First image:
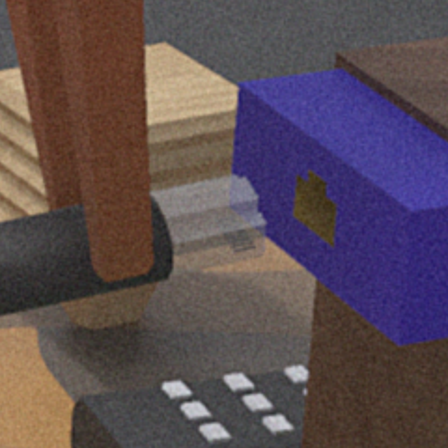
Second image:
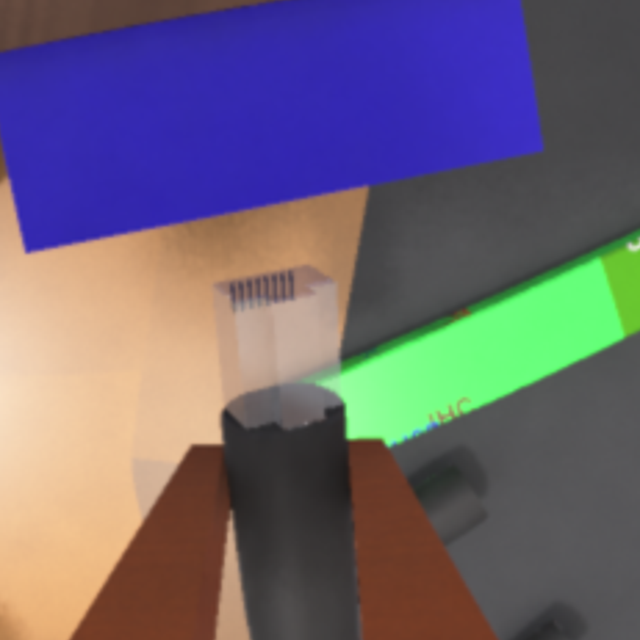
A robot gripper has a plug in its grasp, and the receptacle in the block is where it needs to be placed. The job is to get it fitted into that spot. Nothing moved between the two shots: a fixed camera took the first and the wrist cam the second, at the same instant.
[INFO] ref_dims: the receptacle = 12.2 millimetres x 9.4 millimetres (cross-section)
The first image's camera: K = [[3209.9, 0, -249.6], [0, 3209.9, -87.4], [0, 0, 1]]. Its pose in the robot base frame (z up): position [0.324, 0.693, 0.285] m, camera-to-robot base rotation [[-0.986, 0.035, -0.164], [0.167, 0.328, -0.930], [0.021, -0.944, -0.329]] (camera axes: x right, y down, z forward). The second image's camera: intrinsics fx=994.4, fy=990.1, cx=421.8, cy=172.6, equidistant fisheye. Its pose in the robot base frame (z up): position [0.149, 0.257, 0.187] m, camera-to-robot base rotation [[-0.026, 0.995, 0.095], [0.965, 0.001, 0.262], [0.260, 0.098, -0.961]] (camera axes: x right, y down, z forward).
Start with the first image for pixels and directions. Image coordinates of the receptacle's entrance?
[314, 210]

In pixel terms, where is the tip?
[250, 214]

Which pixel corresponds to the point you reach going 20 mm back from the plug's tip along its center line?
[126, 241]

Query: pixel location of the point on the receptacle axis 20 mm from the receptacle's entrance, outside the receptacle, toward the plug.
[197, 227]

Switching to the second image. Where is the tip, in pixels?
[273, 281]

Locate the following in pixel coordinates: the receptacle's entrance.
[277, 188]

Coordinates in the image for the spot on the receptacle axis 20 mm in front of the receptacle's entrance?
[311, 366]

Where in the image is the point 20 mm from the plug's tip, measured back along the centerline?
[286, 445]

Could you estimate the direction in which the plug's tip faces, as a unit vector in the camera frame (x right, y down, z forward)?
[-0.02, -0.97, -0.24]

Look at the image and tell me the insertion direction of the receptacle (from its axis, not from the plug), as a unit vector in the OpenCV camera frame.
[-0.16, -0.98, -0.14]

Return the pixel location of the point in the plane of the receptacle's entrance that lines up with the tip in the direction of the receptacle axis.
[256, 191]

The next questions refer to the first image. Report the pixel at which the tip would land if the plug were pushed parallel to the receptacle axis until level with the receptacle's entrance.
[307, 206]

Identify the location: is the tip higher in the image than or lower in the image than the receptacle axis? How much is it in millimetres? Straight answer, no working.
0.7 mm higher

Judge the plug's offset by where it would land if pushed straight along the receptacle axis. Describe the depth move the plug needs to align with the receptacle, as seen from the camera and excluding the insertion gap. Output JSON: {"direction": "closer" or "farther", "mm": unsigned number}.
{"direction": "closer", "mm": 2.1}

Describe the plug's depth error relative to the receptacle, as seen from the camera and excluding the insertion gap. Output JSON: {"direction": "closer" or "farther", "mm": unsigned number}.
{"direction": "farther", "mm": 2.1}

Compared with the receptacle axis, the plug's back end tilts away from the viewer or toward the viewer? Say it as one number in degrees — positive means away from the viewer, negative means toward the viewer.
+9.0

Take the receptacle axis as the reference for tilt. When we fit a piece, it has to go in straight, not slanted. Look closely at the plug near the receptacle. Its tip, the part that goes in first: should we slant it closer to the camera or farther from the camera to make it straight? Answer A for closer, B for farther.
B

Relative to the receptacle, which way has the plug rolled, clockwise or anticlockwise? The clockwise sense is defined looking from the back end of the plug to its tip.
Clockwise

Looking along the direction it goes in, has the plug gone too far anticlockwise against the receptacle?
No

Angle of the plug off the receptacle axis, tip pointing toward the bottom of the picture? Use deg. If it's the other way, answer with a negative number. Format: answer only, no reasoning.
-3.7
